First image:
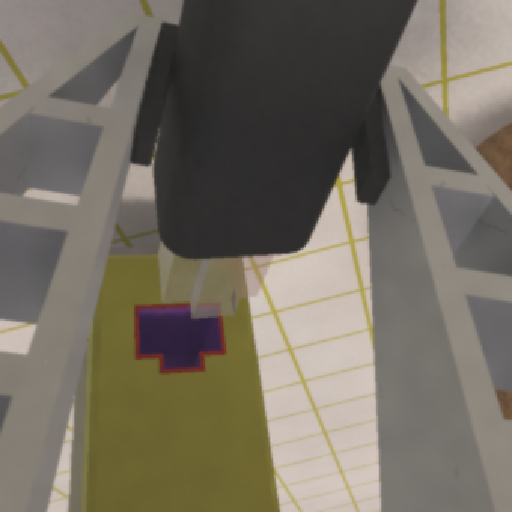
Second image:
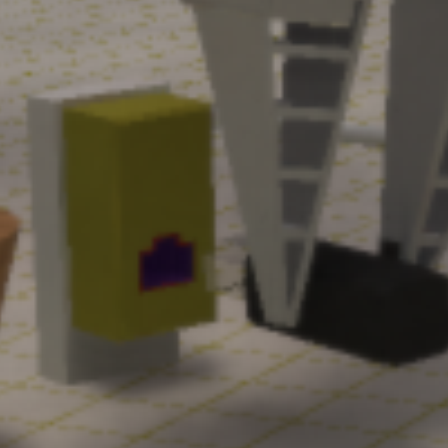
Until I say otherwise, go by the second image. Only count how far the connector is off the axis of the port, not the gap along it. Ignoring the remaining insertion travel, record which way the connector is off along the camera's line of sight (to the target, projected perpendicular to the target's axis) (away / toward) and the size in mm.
Toward, 1.5 mm

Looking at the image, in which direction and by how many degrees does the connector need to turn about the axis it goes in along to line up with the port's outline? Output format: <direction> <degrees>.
clockwise 2.5

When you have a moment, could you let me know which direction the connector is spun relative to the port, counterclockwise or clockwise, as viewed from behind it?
Counterclockwise

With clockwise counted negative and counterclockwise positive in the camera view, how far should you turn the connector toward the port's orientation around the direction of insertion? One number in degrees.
-2.5°

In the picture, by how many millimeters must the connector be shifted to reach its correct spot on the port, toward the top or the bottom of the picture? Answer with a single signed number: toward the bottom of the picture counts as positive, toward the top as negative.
+3.2 mm

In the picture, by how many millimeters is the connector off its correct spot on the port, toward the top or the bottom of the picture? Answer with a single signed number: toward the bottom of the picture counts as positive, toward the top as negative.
-3.2 mm
